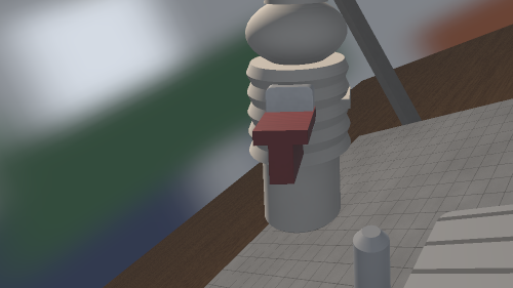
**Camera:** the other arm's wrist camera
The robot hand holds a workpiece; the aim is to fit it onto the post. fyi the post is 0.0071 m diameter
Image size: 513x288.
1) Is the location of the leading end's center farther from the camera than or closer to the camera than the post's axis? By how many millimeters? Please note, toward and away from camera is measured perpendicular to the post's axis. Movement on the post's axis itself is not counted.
closer, 3.2 mm
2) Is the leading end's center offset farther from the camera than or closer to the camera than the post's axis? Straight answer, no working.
closer
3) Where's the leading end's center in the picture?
(303, 209)
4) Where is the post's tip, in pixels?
(371, 231)
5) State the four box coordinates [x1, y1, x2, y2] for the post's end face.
[361, 225, 380, 237]
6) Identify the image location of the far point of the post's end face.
(370, 225)
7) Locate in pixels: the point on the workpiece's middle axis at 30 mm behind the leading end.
(297, 46)
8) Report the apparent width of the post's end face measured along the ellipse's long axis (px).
19 px
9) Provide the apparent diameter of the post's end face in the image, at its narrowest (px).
12 px
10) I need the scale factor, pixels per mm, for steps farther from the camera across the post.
3.4
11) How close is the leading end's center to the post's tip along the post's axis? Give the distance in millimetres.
7.1 mm
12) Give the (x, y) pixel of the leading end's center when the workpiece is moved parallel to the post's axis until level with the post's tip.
(304, 247)
